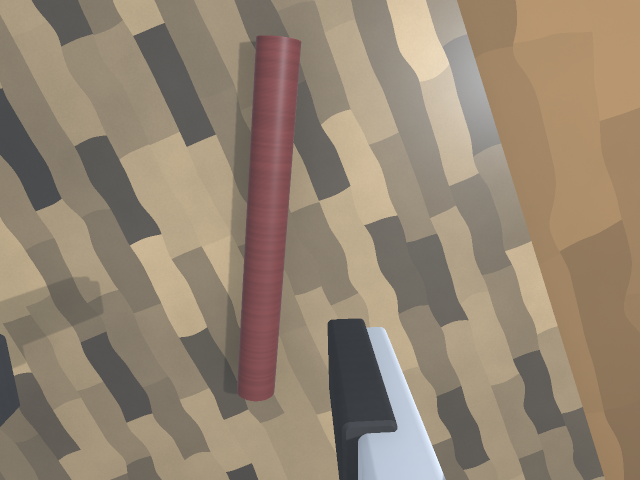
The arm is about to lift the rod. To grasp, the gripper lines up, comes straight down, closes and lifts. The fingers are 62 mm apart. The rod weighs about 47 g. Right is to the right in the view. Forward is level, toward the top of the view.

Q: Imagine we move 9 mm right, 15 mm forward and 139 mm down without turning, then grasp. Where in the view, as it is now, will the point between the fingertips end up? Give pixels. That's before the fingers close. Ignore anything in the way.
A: (263, 186)

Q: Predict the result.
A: It's held firmly, and lifts cleanly.
